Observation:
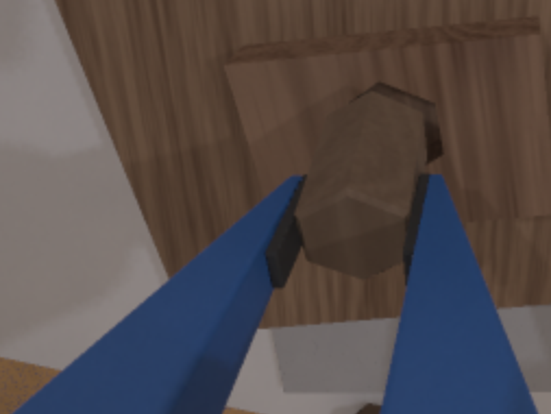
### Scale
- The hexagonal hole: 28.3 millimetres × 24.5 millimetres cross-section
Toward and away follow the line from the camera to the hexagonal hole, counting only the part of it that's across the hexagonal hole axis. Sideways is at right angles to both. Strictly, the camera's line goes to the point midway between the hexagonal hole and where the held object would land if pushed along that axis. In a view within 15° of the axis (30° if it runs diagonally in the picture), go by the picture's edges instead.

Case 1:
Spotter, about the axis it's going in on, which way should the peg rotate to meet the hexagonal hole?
Counterclockwise
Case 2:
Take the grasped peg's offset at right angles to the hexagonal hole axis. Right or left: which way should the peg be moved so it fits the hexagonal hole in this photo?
right
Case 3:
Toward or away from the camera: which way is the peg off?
Toward the camera
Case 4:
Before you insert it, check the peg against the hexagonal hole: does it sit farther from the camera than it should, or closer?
Closer
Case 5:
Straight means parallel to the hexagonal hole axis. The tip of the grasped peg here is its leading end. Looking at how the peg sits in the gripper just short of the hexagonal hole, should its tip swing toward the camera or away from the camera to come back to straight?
Its tip should swing 7° away from the camera.
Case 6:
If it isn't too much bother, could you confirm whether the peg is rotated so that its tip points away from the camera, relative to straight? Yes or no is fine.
No
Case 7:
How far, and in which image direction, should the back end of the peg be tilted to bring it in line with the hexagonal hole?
4° to the left
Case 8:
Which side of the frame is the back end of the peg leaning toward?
Right
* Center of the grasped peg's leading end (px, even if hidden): (379, 132)
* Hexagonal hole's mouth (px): (389, 133)
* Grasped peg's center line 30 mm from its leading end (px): (358, 225)
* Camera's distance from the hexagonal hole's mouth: 17.1 cm
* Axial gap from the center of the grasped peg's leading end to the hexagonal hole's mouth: 8.2 mm
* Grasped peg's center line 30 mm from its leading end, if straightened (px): (352, 207)
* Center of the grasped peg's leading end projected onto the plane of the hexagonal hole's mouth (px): (384, 116)
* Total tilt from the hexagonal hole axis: 9°
